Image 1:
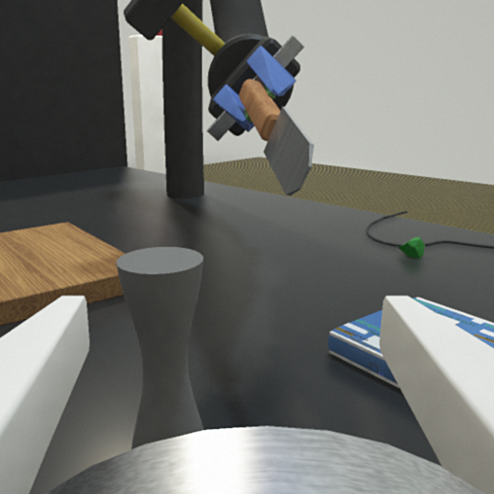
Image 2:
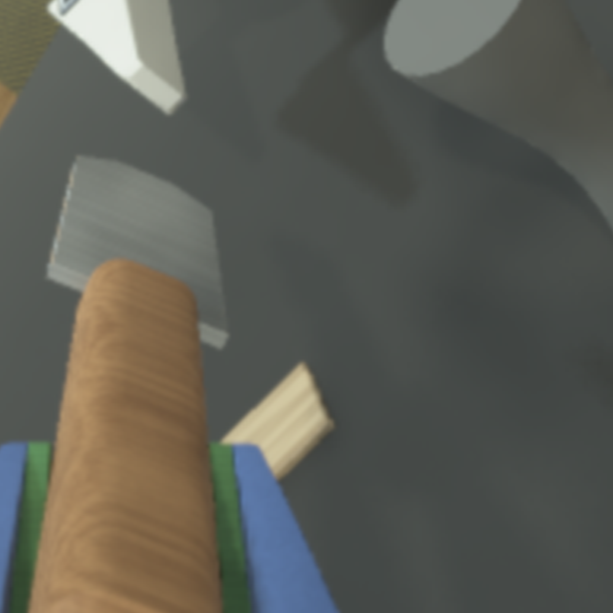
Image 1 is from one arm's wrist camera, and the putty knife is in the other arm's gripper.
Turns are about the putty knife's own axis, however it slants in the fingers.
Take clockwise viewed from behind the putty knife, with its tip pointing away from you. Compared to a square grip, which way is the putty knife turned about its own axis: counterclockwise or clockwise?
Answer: clockwise

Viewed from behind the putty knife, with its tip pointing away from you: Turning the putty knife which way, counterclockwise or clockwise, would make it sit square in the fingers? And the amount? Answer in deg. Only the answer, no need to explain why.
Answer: counterclockwise, 22.5°

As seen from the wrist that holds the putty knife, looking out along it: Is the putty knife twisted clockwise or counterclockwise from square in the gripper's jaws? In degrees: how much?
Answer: clockwise, 22.5°

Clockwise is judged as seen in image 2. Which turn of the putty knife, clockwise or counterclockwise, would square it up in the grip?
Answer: counterclockwise

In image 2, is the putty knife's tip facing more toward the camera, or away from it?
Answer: away
